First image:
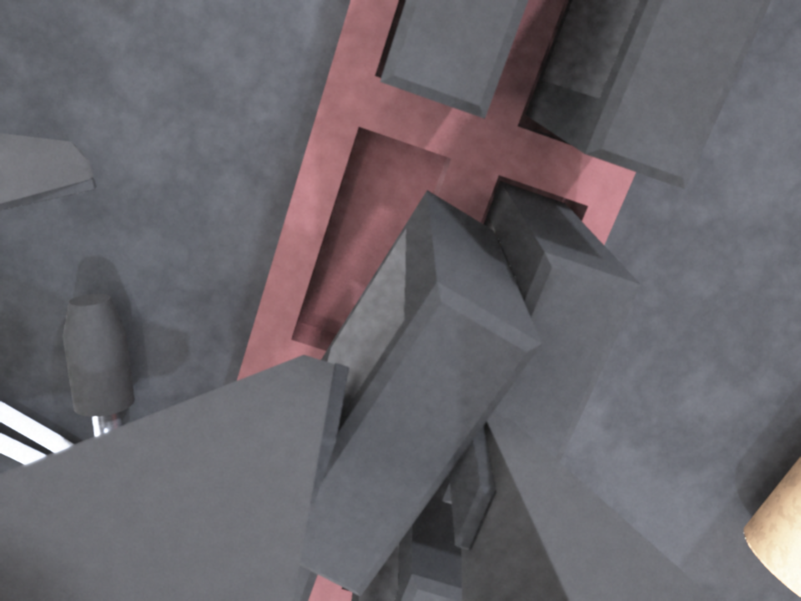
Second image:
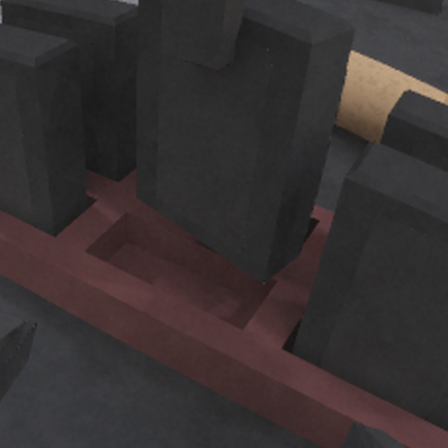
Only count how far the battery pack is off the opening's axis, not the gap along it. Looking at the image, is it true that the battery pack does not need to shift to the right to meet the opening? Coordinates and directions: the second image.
Yes
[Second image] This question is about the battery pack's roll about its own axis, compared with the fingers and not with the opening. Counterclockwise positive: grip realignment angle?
+13°
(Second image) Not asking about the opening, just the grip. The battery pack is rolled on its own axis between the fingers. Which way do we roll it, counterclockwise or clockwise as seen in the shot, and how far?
Counterclockwise, 13°
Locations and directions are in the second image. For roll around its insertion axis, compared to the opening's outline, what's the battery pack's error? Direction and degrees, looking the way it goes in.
Clockwise 13°
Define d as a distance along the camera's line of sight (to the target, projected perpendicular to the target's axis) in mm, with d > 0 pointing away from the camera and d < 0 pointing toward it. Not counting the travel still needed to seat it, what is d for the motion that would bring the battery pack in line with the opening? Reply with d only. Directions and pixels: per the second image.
-5.1
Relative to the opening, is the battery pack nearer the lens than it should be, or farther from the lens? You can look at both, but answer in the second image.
Farther
